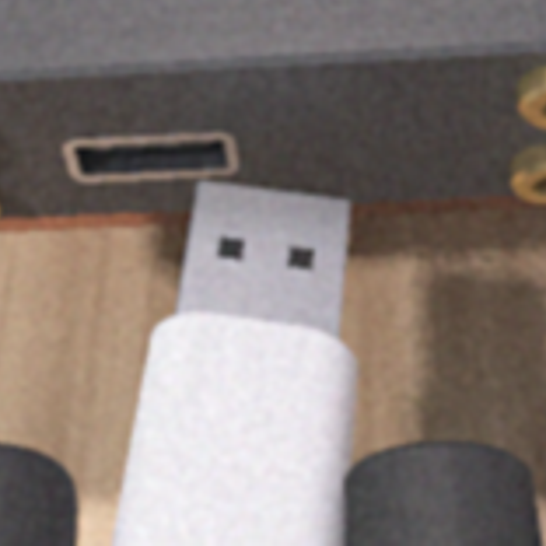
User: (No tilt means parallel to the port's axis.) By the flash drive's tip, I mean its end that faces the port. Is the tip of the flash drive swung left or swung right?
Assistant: It's swung right.

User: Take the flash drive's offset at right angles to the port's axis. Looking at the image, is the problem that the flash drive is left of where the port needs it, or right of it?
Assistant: It's right of it.

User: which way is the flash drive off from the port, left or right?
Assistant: right

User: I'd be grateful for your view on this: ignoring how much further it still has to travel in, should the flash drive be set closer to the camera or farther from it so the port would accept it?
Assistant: farther

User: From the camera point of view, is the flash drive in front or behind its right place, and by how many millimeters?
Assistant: In front, 1 mm

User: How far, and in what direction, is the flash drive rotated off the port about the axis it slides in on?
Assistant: 5.5 degrees clockwise

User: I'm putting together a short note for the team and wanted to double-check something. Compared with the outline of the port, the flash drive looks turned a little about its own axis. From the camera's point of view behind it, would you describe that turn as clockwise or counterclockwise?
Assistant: Clockwise

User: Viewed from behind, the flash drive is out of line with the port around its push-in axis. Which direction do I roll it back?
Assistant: Counterclockwise

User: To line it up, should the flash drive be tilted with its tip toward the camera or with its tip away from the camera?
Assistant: Tilt it 6.6° with its tip toward the camera.
